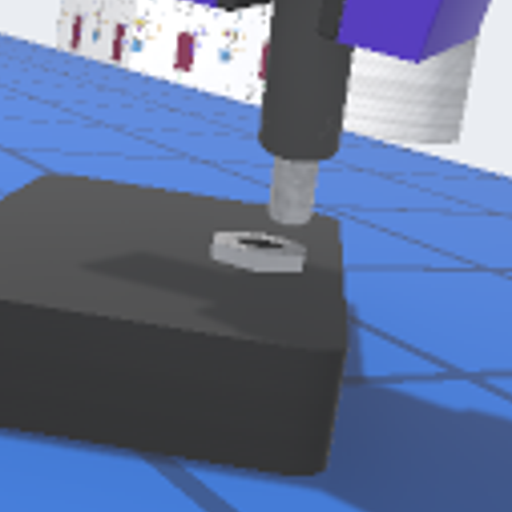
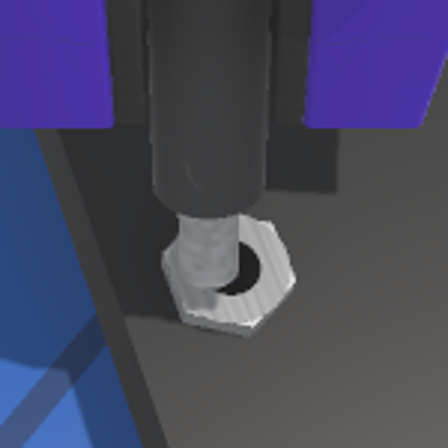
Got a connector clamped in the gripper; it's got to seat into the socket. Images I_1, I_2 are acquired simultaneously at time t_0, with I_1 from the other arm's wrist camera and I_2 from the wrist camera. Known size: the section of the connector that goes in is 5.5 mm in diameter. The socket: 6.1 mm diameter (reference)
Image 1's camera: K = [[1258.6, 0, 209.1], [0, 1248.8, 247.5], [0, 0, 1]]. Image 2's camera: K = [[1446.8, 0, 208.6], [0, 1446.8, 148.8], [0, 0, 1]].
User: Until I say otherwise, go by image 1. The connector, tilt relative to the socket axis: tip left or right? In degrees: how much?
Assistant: right, 2°
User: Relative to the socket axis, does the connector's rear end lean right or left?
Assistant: left
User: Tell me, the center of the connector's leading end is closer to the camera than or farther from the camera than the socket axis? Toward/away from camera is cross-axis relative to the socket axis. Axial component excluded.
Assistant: farther
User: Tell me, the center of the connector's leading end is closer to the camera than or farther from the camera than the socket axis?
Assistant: farther
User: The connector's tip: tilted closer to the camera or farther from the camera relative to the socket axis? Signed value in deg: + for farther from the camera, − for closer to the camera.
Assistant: 22
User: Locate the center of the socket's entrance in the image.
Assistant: x=260, y=243
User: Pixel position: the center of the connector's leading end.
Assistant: x=289, y=218
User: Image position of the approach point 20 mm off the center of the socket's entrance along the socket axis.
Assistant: x=284, y=86
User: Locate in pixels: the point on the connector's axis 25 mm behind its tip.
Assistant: x=312, y=36
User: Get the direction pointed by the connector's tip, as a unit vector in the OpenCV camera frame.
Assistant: [-0.07, 0.83, 0.55]
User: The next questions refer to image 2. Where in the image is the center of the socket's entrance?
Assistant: x=229, y=267
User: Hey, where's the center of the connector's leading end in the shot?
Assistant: x=209, y=274
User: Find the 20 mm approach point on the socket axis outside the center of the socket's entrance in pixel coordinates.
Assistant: x=257, y=160
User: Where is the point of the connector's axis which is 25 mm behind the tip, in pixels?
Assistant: x=209, y=50
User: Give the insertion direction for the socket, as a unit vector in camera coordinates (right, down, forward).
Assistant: [-0.10, 0.52, 0.85]
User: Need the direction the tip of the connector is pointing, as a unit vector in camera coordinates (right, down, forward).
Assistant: [0.00, 0.79, 0.61]
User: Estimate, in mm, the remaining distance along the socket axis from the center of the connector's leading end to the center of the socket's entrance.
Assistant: 3.4 mm
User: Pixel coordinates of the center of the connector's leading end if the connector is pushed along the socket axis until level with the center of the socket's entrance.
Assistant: x=205, y=291
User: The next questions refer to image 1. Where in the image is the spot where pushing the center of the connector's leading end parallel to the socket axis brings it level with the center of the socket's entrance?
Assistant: x=285, y=244
